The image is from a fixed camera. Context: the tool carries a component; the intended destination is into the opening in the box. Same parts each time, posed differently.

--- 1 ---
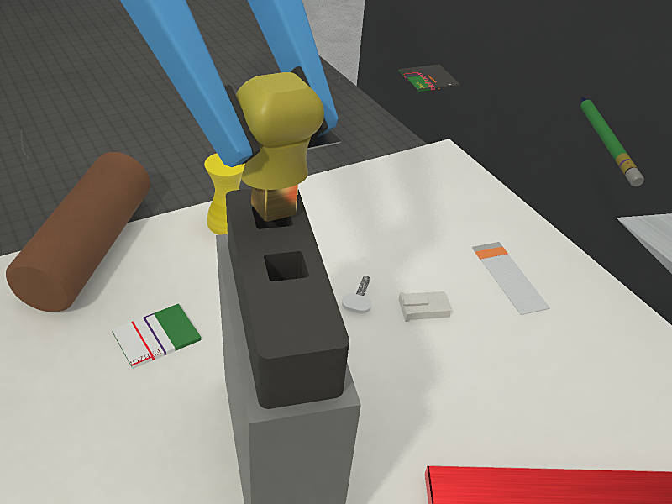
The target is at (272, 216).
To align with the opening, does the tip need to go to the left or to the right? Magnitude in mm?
Left, 0.4 mm

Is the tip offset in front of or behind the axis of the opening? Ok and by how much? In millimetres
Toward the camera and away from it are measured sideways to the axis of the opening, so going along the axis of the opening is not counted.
Behind, 1.5 mm

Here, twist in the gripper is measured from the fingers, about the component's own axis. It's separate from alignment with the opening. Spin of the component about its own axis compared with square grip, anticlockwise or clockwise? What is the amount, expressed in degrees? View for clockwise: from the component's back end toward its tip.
Clockwise, 11°
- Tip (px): (273, 209)
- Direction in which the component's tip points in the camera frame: [-0.10, 0.78, 0.62]

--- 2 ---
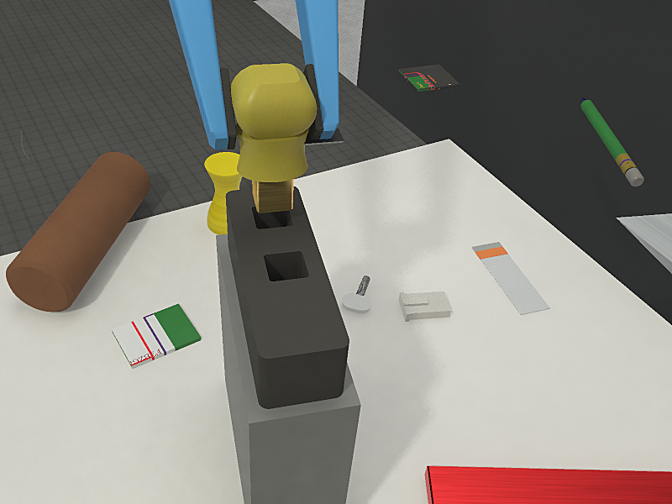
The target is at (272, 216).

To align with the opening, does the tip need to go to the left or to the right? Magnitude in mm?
0.0 mm

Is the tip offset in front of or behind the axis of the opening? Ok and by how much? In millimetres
0.0 mm

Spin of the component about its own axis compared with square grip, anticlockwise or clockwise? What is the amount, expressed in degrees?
0°
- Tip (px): (272, 201)
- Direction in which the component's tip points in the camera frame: [-0.07, 0.75, 0.66]

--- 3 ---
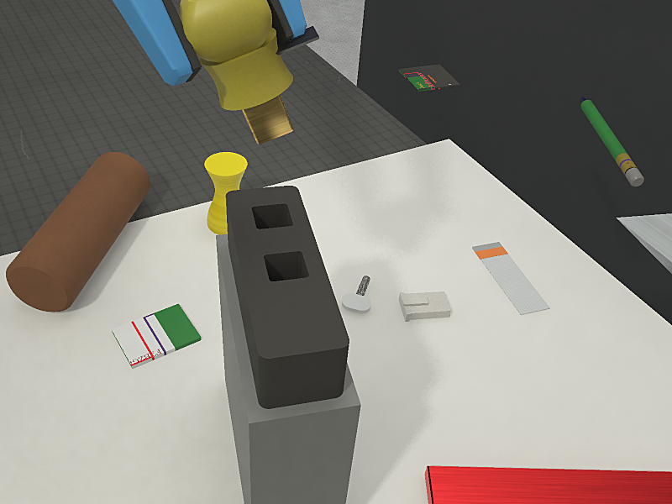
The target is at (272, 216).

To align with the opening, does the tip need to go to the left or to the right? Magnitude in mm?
0.0 mm

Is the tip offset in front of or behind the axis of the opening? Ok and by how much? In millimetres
0.0 mm

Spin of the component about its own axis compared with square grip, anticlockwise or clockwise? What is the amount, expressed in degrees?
Clockwise, 22°
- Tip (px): (272, 128)
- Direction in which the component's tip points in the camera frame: [0.28, 0.68, 0.68]

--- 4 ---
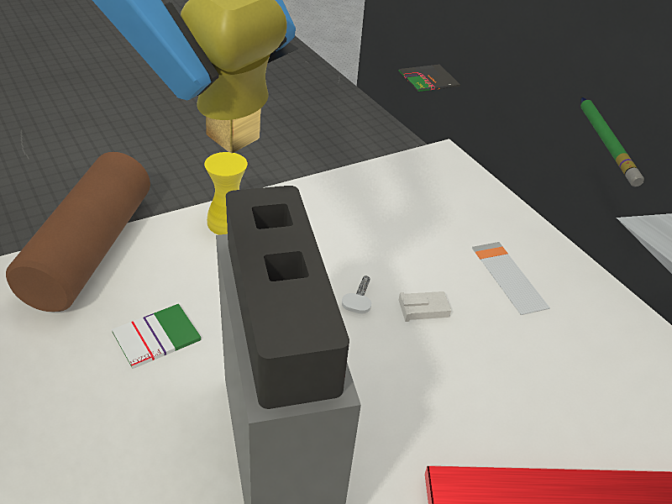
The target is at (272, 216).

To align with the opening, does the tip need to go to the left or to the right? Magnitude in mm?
Right, 11.1 mm

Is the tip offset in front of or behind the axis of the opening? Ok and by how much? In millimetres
In front, 1.7 mm

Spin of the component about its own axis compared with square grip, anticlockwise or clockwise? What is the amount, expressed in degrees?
Clockwise, 4°
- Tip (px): (233, 136)
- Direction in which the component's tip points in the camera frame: [-0.12, 0.66, 0.75]

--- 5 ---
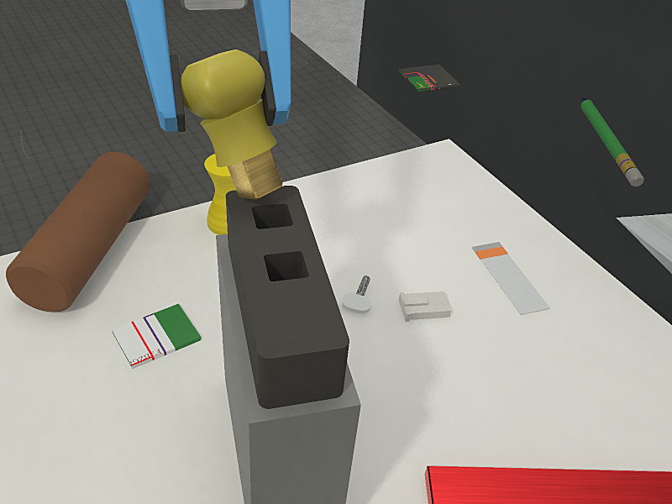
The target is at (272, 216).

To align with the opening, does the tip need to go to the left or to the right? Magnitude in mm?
Right, 3.4 mm

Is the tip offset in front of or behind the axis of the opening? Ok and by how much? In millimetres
Behind, 5.7 mm

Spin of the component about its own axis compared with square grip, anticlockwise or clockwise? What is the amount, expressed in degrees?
Anticlockwise, 27°
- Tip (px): (261, 191)
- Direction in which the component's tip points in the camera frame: [0.29, 0.88, 0.38]

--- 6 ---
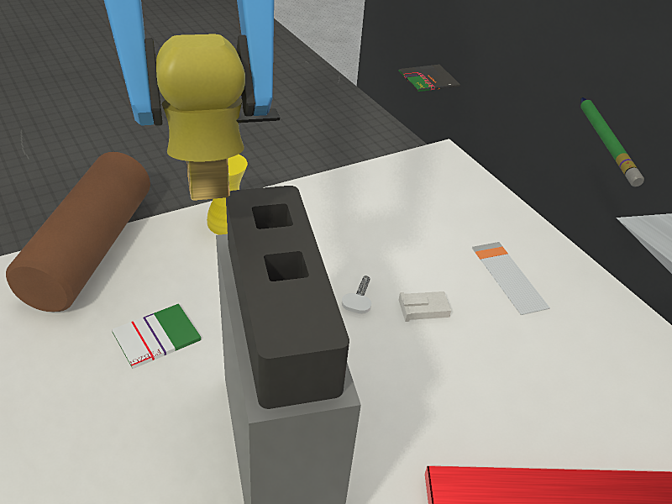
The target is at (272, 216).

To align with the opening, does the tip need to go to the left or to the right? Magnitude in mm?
Right, 18.4 mm

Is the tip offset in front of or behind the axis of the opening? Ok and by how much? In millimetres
In front, 6.7 mm

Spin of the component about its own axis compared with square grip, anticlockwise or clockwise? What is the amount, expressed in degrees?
0°
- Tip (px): (209, 190)
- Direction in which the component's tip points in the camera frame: [-0.04, 0.84, 0.54]

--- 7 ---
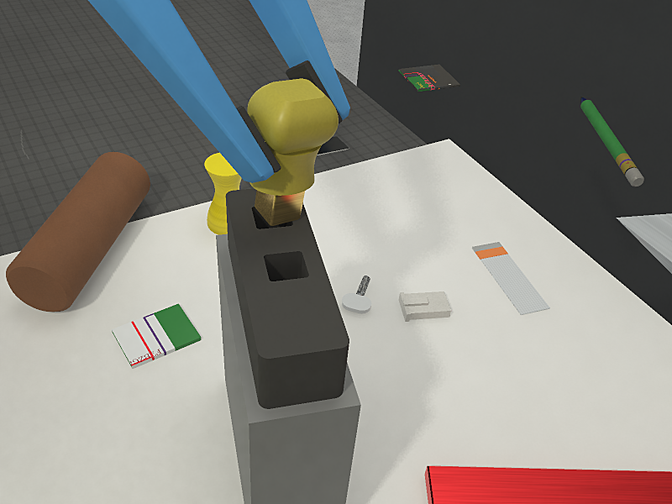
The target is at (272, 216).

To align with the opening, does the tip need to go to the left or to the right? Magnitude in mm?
Left, 1.5 mm

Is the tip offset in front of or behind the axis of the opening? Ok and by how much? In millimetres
Behind, 0.4 mm

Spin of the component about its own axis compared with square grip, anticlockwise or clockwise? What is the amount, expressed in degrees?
Clockwise, 17°
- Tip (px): (277, 213)
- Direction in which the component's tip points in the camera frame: [-0.19, 0.75, 0.63]

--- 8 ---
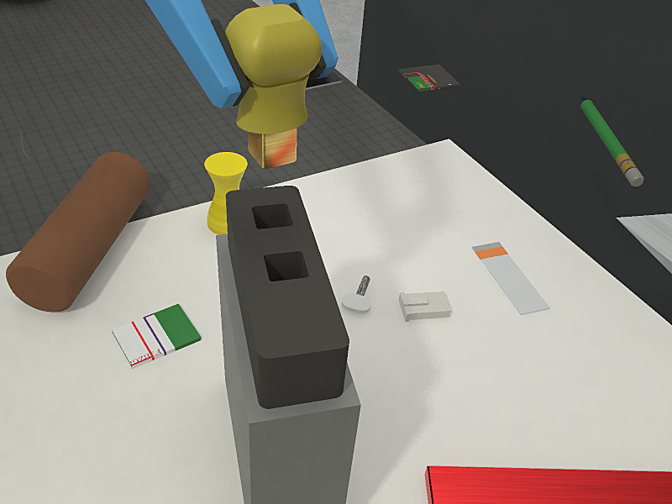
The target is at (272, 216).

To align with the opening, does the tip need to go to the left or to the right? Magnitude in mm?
Right, 0.1 mm

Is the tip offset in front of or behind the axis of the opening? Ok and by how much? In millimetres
Behind, 1.7 mm

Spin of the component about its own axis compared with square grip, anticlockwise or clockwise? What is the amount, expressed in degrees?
Clockwise, 7°
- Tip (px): (272, 156)
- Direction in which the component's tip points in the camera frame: [-0.07, 0.75, 0.66]
